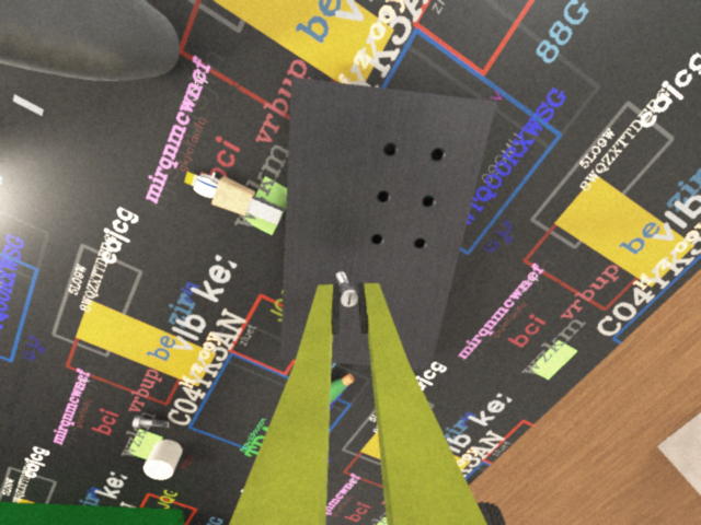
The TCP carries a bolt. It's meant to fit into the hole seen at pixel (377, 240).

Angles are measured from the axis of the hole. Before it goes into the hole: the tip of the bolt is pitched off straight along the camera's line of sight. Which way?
Toward the lens

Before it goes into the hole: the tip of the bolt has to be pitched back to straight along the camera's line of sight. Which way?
Away from the lens

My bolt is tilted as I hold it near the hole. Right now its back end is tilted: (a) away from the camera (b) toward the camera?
a

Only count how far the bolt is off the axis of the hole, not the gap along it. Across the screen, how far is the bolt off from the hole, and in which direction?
17.8 mm to the left

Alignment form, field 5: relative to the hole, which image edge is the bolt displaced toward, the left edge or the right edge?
Left edge

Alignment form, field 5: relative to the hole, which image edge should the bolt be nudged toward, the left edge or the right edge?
Right edge

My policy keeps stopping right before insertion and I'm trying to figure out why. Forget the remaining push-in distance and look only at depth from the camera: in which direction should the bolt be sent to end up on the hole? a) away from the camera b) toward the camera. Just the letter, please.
b

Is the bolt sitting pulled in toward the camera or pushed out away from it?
Pushed out away from the camera, 8.5 mm.

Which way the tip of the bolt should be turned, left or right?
It should be turned to the right.
